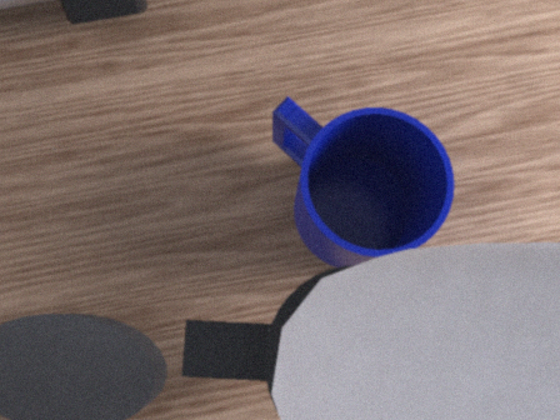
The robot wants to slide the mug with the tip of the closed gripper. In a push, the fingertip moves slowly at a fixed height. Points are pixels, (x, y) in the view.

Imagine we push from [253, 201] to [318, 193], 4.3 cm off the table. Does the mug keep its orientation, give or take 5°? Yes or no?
Yes
